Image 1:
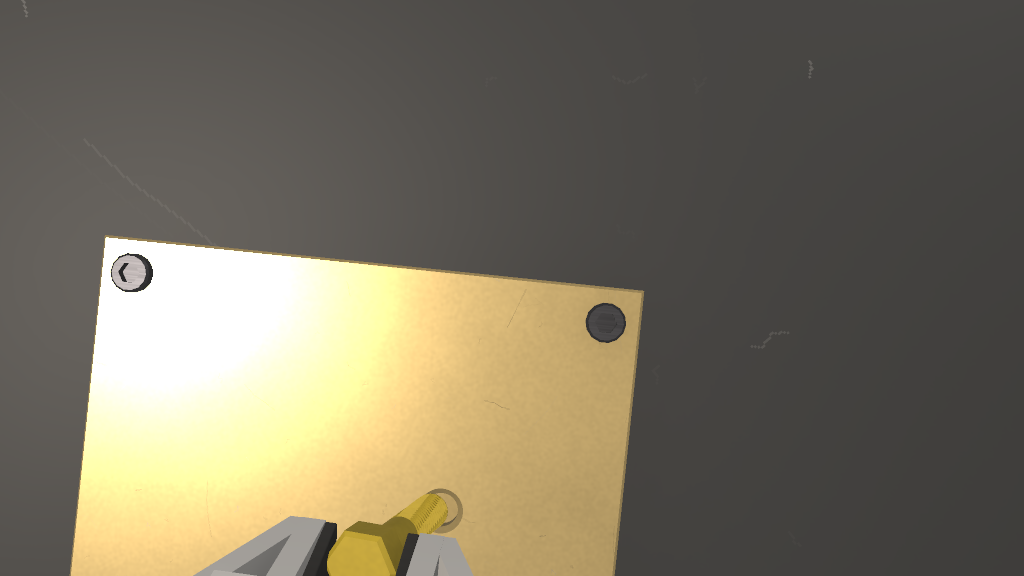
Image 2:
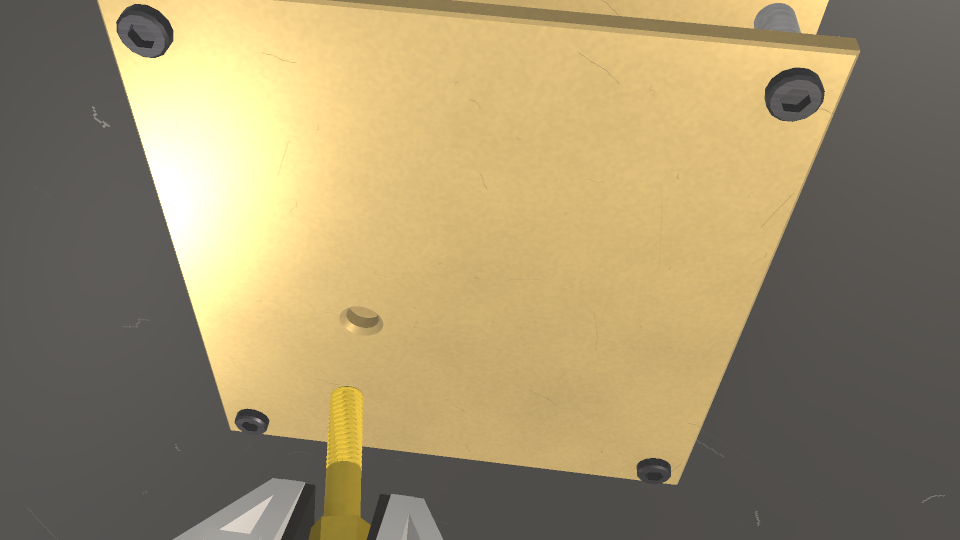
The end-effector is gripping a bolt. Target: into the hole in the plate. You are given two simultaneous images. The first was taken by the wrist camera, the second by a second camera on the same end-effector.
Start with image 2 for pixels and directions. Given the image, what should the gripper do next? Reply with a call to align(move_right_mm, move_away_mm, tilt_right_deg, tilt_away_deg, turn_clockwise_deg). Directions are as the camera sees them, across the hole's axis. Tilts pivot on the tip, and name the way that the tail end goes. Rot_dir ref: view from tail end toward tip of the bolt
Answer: align(-0.8, -2.9, -10, 4, 0)
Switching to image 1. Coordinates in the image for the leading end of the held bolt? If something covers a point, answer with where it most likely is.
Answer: (431, 510)
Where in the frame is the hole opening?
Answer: (440, 510)
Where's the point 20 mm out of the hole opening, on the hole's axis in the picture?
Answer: (423, 547)
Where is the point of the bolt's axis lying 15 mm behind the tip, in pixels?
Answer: (394, 539)
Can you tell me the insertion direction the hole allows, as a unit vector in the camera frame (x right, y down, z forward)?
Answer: [0.04, 0.00, 1.00]
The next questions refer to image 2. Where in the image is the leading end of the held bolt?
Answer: (346, 395)
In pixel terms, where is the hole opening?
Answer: (361, 321)
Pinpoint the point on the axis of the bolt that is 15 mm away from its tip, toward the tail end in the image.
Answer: (343, 483)
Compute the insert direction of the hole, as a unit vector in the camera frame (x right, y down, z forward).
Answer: [0.12, -0.71, 0.69]
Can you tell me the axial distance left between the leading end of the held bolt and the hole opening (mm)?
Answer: 12.1
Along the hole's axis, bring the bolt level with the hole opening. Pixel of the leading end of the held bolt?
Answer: (363, 333)
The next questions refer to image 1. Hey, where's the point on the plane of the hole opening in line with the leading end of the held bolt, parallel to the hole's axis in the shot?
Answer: (441, 491)
